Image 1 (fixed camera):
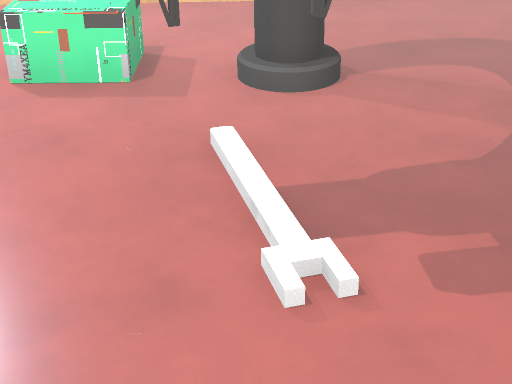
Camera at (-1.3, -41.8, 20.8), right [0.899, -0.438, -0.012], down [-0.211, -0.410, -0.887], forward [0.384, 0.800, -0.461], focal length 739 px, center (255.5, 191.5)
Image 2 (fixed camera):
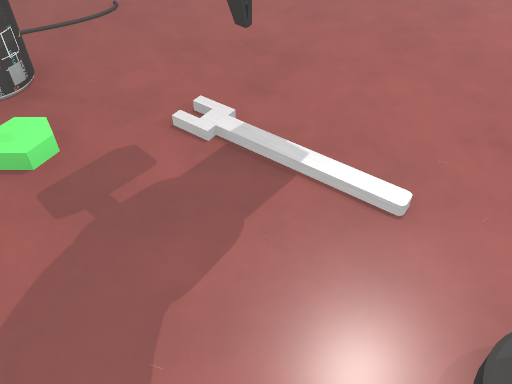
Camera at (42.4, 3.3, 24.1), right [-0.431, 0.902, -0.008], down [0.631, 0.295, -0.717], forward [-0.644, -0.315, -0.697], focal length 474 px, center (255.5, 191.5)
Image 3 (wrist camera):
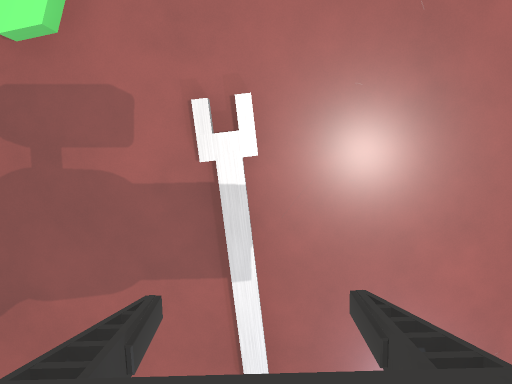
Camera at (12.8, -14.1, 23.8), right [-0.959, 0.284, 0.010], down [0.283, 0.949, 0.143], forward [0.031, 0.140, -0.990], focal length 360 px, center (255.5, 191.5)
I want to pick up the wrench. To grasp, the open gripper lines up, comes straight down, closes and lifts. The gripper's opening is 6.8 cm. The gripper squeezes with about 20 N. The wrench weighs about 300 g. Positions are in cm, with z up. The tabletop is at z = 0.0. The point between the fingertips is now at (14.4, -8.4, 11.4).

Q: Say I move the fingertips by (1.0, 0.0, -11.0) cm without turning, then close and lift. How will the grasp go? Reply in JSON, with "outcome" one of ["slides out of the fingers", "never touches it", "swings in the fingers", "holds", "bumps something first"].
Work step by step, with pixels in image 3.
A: Open fingertips: (188, 234) and (290, 232)
Their height above the table: 0.5 cm
Way in: clear.
The fingers overlap it by 0.5 cm from their tips.
Width at the pads: 1.7 cm
Once gripped, the pads press on it about 5° from head-on.
Weight: about 300 g
Center of mass: (239, 237), 0.3 cm horizontally from the middle of where it's gripped
The pads can hold that.
Answer: {"outcome": "holds"}

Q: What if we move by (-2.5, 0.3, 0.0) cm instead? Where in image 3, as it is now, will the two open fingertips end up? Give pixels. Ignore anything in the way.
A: (231, 294) and (418, 289)

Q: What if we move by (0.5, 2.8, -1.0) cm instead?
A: (179, 362) and (347, 357)
